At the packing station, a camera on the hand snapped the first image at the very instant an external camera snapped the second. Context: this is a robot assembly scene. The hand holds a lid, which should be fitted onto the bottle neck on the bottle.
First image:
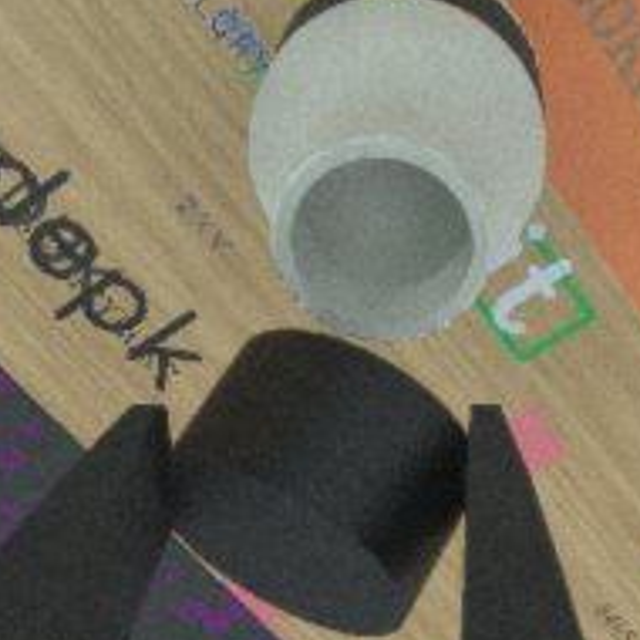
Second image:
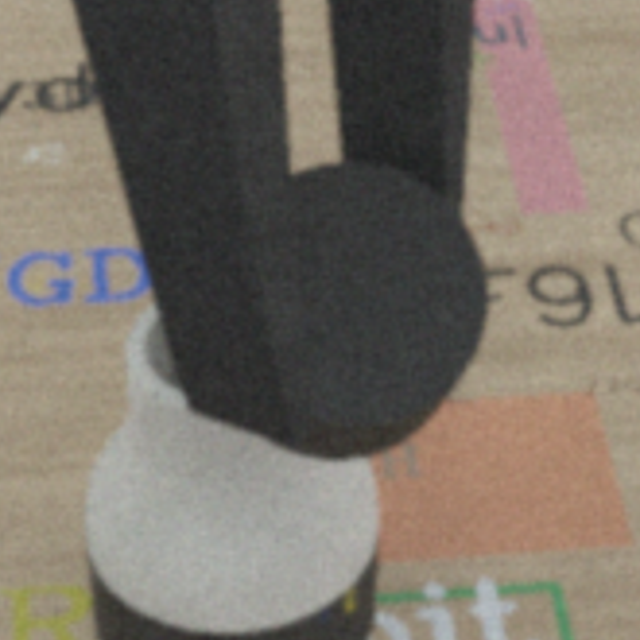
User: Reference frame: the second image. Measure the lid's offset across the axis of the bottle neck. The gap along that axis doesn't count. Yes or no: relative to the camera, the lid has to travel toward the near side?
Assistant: No

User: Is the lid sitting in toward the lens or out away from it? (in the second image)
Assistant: in

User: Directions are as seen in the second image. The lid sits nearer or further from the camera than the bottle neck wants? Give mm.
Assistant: Nearer, 11.0 mm.

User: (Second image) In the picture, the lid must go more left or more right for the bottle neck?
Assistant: More left

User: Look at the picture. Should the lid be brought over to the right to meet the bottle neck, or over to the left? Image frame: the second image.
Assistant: left

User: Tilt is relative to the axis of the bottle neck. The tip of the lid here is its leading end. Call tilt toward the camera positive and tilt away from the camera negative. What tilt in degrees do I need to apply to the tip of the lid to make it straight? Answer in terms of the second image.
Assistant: +34°

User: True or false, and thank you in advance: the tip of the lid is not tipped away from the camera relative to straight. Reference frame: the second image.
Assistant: False

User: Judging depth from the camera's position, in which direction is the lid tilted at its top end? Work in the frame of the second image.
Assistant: Toward the camera's position

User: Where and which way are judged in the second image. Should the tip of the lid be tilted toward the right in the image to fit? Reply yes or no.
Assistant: yes

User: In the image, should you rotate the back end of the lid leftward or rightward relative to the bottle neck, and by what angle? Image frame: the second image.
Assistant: Leftward, 6°

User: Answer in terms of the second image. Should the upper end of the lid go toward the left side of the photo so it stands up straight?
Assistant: Yes
